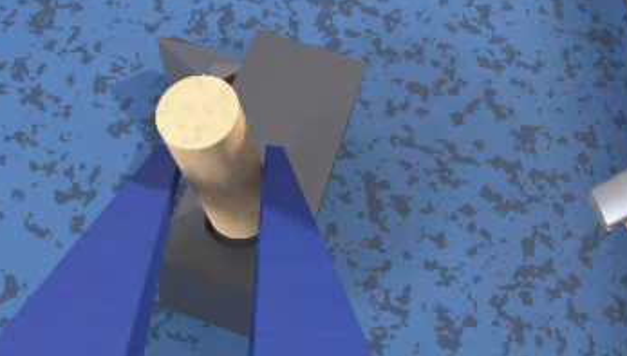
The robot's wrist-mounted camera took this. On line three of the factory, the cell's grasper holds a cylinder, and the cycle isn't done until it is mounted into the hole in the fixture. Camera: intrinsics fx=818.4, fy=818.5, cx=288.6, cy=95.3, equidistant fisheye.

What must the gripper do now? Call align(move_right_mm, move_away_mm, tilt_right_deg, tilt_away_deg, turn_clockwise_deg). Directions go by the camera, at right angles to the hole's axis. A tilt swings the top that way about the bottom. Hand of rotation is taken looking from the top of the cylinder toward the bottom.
align(-0.5, 0.8, 14, 4, 0)
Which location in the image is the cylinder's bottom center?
(241, 207)
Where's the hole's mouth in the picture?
(238, 217)
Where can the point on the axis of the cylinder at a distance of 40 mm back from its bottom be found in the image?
(204, 127)
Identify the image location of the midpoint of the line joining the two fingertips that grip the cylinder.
(224, 151)
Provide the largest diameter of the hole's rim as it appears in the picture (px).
69 px
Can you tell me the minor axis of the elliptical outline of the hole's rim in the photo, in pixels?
61 px
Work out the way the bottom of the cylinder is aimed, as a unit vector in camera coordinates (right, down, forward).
[0.14, 0.52, 0.84]
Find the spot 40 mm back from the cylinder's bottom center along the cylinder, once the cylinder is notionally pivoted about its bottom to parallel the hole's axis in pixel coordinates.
(252, 119)
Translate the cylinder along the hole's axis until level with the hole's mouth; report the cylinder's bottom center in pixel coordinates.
(240, 220)
